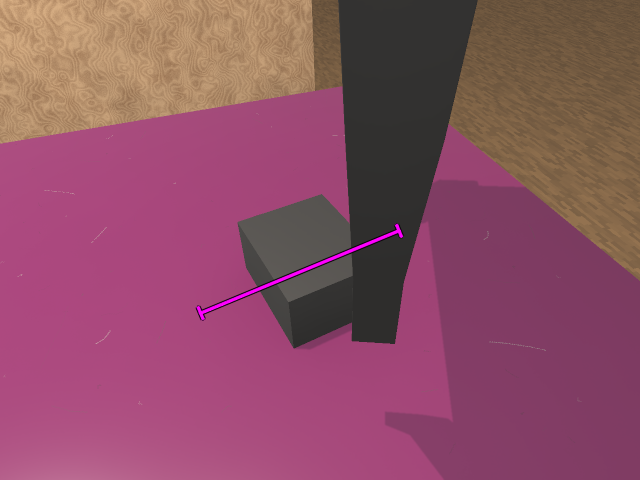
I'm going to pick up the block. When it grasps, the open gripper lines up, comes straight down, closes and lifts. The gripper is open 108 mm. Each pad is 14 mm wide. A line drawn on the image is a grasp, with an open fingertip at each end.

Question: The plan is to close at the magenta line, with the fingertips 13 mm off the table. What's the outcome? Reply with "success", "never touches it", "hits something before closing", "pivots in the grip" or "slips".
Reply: success
